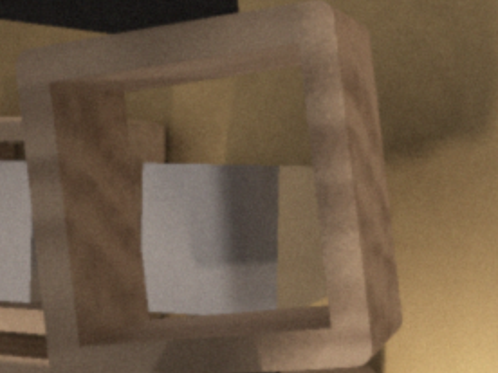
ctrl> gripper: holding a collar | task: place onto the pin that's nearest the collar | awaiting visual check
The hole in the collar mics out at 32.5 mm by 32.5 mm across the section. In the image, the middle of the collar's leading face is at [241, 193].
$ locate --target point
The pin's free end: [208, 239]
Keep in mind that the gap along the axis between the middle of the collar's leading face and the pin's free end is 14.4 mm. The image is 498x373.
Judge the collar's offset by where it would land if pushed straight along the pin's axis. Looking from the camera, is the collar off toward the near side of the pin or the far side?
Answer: Near side
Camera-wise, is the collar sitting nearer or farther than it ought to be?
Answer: nearer
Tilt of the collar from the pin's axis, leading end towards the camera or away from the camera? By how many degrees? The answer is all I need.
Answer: Away, 1.6°
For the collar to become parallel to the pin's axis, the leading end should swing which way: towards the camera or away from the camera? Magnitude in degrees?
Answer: Towards, 1.6°
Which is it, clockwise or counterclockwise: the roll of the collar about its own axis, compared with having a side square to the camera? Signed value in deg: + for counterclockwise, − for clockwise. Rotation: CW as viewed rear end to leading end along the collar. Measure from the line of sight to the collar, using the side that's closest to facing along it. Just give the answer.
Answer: 0.0
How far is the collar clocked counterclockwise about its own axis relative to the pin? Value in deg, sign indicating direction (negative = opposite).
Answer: 7.5
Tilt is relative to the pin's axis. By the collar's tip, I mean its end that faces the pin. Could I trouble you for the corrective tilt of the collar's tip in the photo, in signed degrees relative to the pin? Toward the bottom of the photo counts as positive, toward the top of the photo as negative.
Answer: +1.7°
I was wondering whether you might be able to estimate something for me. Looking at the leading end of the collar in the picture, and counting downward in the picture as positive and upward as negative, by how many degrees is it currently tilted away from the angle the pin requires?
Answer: -1.7°
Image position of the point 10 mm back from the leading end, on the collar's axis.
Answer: [204, 198]
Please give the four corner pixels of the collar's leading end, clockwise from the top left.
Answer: [92, 66], [368, 21], [404, 333], [125, 352]
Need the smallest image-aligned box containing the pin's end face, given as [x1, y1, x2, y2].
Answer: [140, 163, 279, 320]
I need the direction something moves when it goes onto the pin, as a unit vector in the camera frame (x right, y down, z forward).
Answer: [0.23, 0.01, 0.97]
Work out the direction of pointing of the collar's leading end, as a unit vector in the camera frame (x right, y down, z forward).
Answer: [0.19, -0.02, 0.98]
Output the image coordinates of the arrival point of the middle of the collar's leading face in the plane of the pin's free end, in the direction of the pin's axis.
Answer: [287, 191]
